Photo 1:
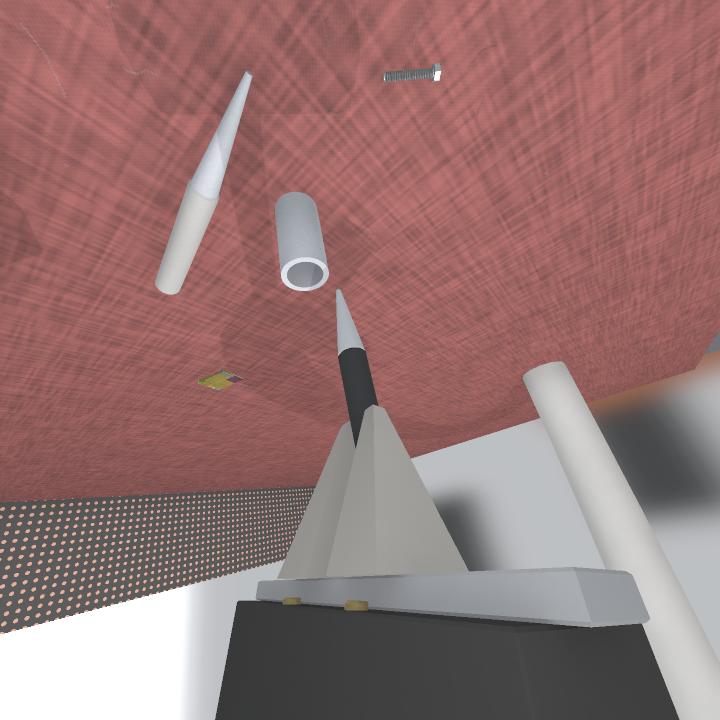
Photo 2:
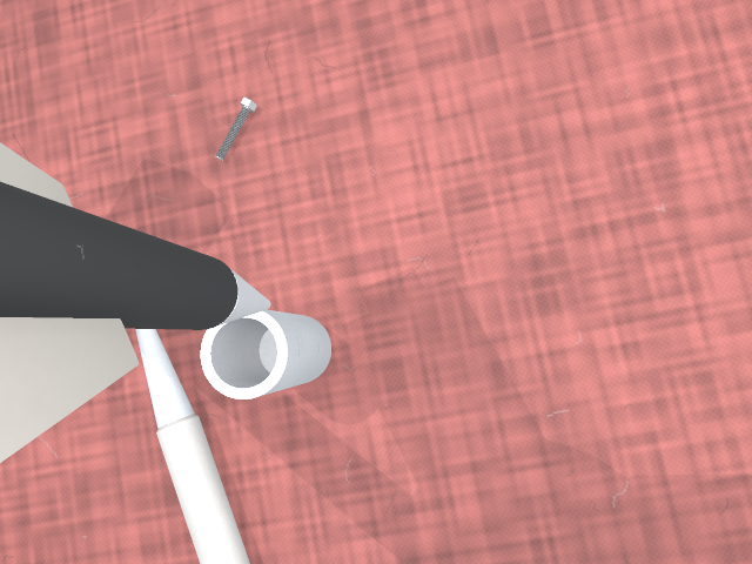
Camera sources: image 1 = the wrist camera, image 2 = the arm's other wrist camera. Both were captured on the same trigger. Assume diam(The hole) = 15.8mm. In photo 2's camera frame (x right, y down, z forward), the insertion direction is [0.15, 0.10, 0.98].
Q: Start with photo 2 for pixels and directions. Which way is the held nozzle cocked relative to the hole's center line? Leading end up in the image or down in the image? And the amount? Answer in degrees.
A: 0 deg
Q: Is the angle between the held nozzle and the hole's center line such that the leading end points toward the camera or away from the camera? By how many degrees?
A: Away, 3 deg
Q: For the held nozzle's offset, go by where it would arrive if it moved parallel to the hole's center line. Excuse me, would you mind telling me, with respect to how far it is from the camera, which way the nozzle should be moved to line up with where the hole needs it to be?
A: Farther from the camera
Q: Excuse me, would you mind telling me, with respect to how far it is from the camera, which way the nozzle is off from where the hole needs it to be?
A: Too near the camera
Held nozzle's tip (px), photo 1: (338, 290)
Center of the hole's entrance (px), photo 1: (305, 275)
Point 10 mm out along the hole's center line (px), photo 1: (307, 293)
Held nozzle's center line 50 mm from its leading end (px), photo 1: (361, 399)
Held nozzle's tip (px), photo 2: (265, 304)
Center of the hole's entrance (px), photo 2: (243, 352)
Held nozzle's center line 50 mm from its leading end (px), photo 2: (135, 280)
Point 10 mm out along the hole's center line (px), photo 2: (224, 354)
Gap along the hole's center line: 9 mm
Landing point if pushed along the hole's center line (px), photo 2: (279, 306)
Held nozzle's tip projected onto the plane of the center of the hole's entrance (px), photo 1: (335, 274)
